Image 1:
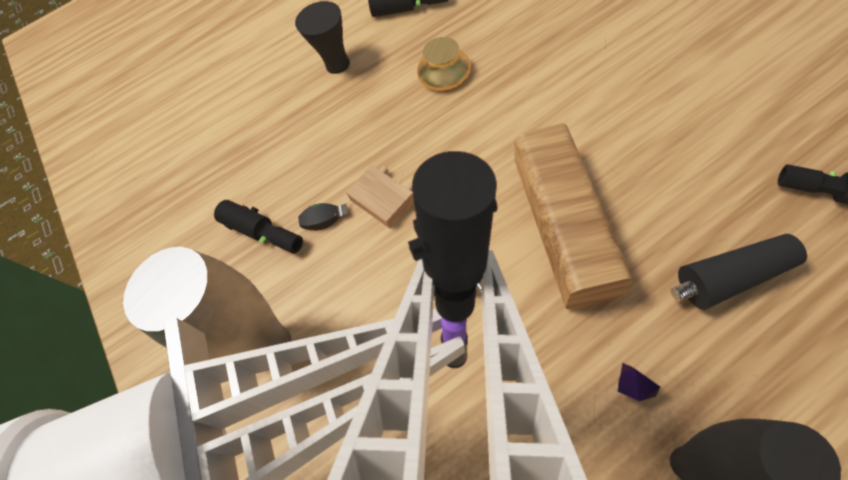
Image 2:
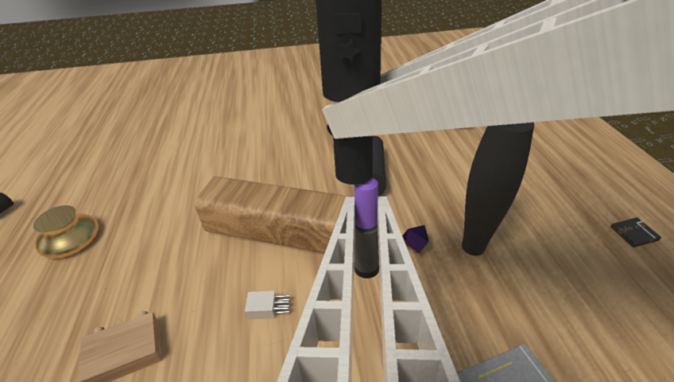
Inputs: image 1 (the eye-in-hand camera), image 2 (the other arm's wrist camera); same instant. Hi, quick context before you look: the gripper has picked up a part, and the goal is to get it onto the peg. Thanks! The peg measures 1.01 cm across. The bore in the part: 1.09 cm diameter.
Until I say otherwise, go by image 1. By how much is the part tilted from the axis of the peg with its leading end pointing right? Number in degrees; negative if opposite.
0
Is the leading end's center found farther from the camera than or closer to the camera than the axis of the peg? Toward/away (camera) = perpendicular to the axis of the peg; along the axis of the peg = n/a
farther
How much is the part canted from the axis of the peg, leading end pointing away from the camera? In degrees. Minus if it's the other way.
0
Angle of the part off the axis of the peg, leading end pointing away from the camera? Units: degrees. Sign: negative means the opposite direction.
0
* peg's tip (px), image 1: [454, 318]
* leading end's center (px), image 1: [455, 303]
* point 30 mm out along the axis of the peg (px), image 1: [453, 287]
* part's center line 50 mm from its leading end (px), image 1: [454, 241]
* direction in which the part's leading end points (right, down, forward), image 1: [0.06, 0.49, 0.87]
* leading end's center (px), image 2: [354, 174]
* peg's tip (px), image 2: [365, 180]
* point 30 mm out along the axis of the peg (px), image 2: [365, 112]
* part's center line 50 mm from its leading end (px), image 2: [350, 52]
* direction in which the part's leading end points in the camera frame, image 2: [0.05, 0.82, 0.57]
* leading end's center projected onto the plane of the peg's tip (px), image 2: [354, 176]
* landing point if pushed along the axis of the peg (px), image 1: [455, 304]
